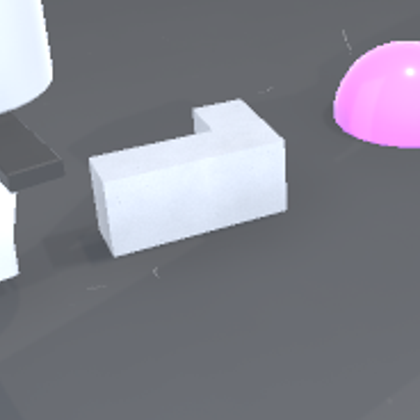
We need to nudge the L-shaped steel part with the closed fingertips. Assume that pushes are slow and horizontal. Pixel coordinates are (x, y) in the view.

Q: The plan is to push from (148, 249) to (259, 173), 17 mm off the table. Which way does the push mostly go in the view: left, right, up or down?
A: right

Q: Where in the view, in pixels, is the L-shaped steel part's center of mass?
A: (201, 175)

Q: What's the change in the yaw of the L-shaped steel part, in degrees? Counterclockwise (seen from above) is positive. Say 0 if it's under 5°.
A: 15
